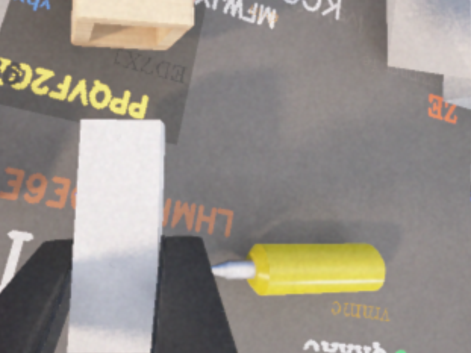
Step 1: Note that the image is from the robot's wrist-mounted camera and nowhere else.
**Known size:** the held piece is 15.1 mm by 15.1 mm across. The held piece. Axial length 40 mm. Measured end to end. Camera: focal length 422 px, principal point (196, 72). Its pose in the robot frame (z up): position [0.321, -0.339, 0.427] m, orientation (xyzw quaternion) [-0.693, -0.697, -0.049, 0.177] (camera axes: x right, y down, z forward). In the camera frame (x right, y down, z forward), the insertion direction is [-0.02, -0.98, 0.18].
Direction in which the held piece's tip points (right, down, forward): [0.01, -0.98, 0.19]
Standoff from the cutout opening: 18.4 mm
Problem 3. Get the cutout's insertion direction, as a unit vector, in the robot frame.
[-1.00, 0.00, 0.00]
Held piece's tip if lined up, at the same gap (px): (128, 122)
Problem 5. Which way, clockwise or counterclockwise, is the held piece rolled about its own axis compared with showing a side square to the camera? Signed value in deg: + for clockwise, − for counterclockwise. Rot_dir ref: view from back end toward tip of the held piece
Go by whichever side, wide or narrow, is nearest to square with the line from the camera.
-8
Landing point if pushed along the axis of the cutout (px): (127, 37)
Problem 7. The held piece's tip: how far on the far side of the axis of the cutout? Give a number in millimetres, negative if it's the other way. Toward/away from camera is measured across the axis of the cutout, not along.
1.5
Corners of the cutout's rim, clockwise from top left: (94, 22), (173, 28), (156, 46), (88, 42)
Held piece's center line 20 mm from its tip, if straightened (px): (125, 223)
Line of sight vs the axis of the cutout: 75°
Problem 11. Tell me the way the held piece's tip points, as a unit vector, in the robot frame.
[-1.00, 0.03, 0.00]
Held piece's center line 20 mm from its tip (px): (122, 223)
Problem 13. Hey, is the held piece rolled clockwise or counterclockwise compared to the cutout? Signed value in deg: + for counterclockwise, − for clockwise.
17
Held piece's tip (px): (126, 122)
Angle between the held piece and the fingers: 68°
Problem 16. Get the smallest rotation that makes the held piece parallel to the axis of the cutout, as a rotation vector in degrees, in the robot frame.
[0, 0, 2]
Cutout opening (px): (128, 35)
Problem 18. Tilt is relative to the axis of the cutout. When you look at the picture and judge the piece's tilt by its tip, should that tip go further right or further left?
The tip should go further left.
